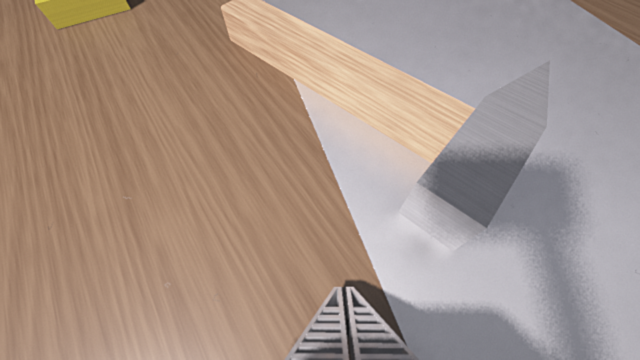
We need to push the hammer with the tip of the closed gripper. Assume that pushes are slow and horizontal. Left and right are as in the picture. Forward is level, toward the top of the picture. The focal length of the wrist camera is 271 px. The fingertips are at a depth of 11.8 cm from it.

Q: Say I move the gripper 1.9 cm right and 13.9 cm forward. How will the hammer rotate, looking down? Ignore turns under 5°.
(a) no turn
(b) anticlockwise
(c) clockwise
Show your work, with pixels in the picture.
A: The push goes from (343, 295) to (362, 79).
In the picture, it goes mostly up.
The center of mass is at (463, 143). Projected to the push's height, it's at (456, 154).
The push's line passes left of the center of mass.
Pushing up, left of the center of mass, turns it clockwise.
Answer: c
